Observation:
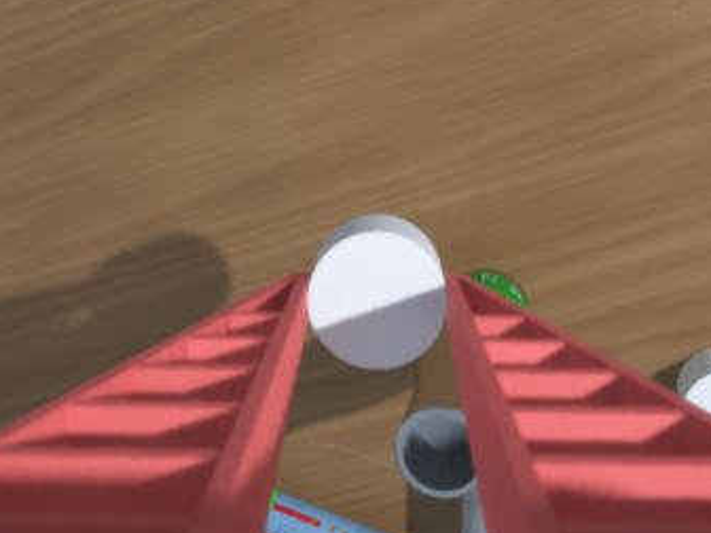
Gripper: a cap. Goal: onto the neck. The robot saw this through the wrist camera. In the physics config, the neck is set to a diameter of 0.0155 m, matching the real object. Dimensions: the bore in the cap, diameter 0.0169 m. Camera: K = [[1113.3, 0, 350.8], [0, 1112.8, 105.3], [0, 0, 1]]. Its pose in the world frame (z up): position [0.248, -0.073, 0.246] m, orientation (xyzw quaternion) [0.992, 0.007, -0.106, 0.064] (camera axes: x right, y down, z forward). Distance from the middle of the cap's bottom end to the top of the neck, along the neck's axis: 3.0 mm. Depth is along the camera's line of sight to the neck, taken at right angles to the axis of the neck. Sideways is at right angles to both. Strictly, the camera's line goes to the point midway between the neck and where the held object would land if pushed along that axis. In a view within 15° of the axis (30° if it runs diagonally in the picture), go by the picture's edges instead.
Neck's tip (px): (441, 453)
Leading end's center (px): (377, 277)
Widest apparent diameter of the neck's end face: 98 px
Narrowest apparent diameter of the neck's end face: 89 px
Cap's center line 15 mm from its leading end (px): (377, 301)
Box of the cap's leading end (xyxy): [313, 214, 441, 339]
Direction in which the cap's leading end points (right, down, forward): [0.03, -0.07, 1.00]
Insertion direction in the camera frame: [0.21, -0.13, 0.97]
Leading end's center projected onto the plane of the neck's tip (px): (381, 271)
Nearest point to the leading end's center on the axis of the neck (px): (439, 461)
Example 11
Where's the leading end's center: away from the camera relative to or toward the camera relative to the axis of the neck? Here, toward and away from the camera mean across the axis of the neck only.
Toward
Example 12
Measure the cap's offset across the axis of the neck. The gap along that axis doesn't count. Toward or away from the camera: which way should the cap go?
Away from the camera
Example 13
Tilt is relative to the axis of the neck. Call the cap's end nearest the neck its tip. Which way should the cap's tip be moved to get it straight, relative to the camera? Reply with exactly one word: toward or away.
toward
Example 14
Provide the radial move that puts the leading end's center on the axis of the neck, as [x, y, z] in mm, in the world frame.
[10.0, -29.5, 0.0]
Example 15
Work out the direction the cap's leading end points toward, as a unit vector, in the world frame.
[-0.19, -0.05, -0.98]
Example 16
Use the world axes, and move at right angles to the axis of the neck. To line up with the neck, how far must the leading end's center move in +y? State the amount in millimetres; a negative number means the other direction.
-29.5
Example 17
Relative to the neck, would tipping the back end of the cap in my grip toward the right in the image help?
No
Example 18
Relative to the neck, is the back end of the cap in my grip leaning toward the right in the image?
Yes
